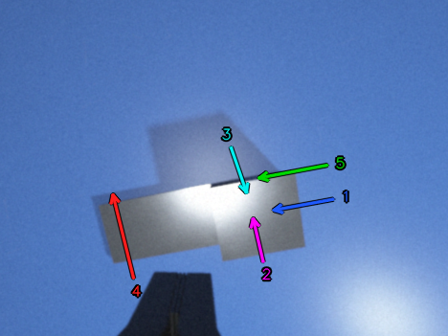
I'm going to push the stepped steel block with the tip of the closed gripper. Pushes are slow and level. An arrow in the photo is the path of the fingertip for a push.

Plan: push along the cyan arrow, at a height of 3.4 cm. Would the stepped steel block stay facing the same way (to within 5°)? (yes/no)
no
